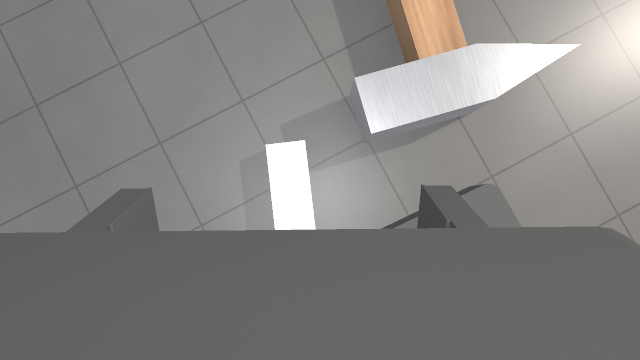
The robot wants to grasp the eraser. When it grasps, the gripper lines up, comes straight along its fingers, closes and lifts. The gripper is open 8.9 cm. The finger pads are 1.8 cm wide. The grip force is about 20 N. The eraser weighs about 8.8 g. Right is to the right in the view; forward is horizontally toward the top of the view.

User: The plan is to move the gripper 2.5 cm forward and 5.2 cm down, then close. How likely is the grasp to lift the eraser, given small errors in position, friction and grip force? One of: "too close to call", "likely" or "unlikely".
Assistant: unlikely

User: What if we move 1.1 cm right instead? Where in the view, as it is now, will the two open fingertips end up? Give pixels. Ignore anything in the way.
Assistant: (187, 211) and (449, 208)

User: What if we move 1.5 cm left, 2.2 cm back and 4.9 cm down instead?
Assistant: (168, 257) and (359, 255)
